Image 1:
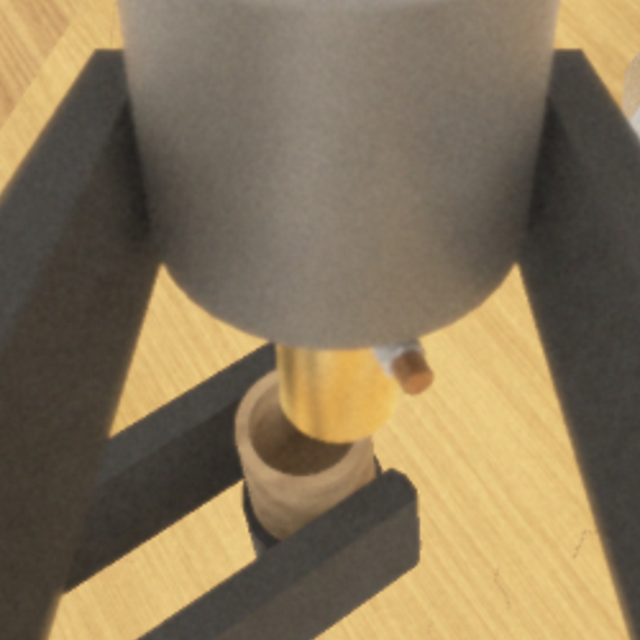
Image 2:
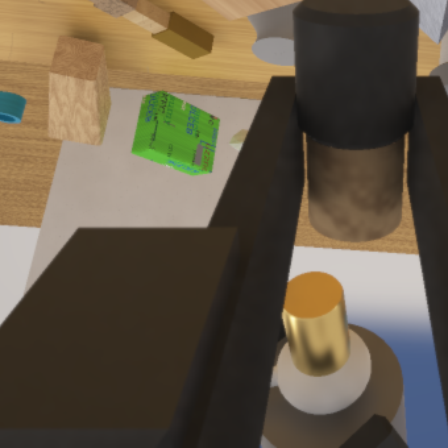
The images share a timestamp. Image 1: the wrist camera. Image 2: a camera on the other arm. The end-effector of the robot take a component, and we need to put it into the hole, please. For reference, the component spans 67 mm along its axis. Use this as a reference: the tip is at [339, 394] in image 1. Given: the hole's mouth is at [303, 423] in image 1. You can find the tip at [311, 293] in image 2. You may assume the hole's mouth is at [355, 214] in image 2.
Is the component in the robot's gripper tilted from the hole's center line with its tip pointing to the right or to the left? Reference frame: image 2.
left
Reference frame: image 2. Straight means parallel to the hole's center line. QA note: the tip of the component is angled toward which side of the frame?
Left
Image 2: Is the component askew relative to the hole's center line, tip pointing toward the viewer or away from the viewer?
toward
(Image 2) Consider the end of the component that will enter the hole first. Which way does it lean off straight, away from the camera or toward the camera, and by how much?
Toward the camera, 6°
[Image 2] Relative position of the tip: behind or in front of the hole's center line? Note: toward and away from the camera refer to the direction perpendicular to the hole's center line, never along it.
behind
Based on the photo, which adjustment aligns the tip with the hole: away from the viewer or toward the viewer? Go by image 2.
toward
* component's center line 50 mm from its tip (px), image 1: [339, 53]
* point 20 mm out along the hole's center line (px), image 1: [291, 346]
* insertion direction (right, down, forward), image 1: [0.04, 0.67, 0.74]
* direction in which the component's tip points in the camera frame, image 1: [-0.01, 0.77, 0.64]
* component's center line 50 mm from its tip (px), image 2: [334, 427]
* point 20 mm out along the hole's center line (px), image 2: [354, 293]
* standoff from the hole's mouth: 21.0 mm
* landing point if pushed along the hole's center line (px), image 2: [308, 211]
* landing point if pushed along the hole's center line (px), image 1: [347, 473]
